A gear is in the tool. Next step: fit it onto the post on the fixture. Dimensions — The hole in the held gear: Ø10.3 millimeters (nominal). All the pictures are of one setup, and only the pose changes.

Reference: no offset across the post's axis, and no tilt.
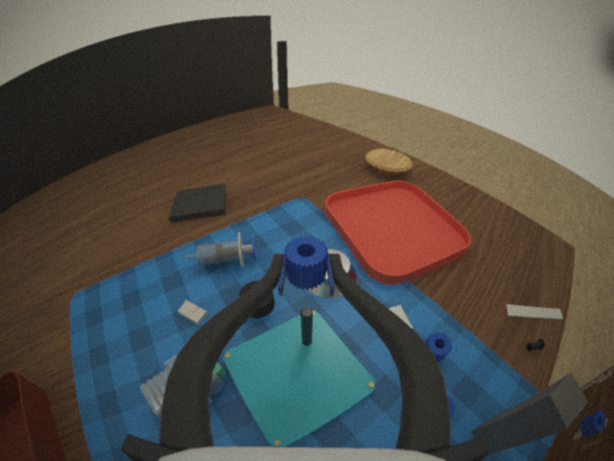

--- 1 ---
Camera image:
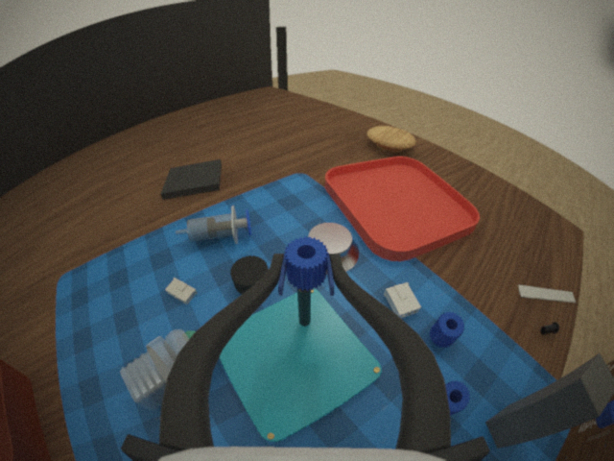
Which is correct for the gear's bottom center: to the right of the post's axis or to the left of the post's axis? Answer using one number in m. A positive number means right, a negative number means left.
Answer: 0.0017
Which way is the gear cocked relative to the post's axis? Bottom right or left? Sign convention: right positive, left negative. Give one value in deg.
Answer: 0

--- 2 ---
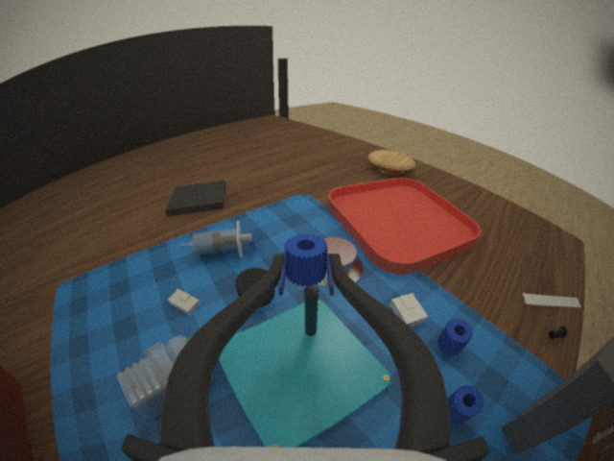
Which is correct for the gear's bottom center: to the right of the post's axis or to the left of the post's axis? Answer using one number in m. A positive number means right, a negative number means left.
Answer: -0.0034
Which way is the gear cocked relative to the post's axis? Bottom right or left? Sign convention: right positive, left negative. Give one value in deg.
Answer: 0

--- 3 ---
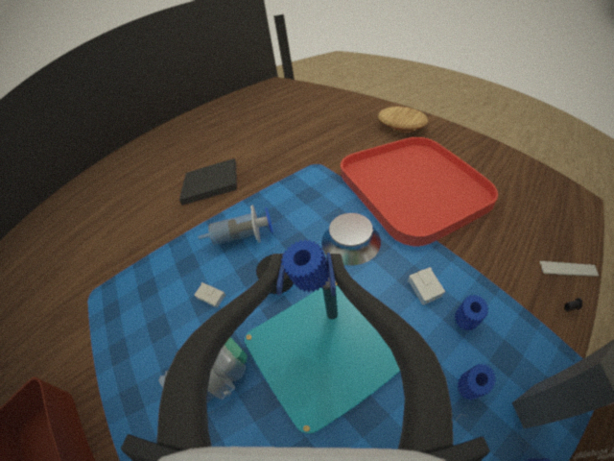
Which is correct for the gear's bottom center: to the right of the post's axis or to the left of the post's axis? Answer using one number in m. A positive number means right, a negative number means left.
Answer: -0.0095
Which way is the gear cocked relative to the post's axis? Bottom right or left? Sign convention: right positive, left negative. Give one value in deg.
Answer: 9

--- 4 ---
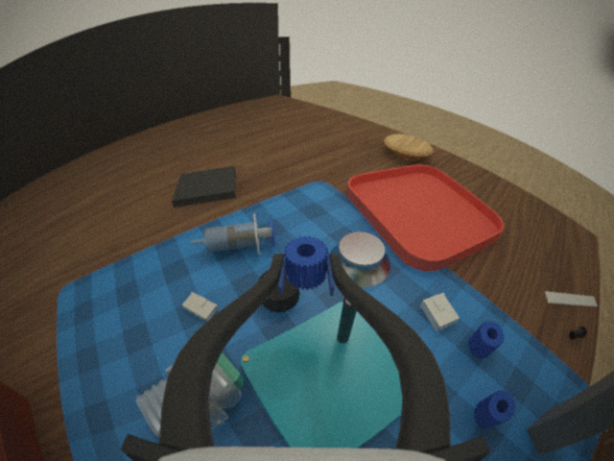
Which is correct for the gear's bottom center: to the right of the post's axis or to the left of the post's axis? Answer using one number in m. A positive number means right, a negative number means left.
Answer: -0.0276
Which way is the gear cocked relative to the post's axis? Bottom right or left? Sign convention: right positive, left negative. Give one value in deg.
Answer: 0

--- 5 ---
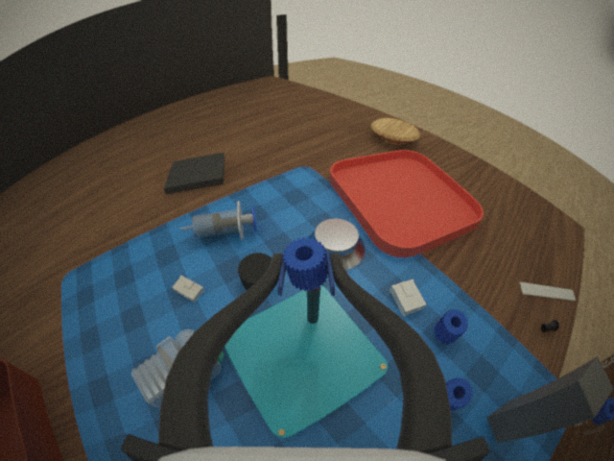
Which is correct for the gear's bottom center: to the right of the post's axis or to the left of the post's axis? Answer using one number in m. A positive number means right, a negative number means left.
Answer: -0.0033
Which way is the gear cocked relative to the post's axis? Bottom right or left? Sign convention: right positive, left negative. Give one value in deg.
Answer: 7

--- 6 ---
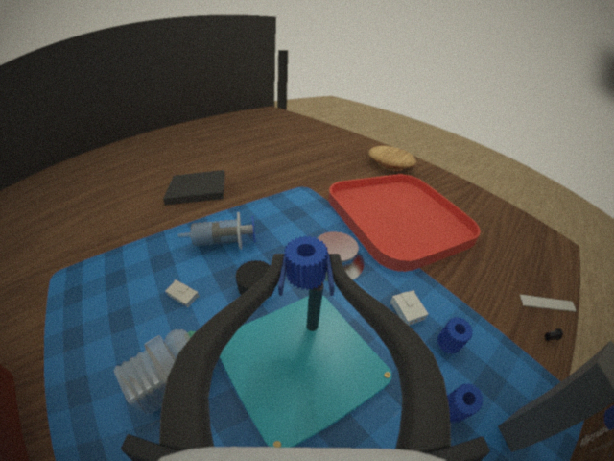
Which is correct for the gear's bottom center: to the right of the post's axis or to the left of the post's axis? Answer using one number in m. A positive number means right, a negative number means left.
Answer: -0.0067
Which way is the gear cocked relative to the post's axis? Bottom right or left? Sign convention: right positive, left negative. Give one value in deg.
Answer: 2
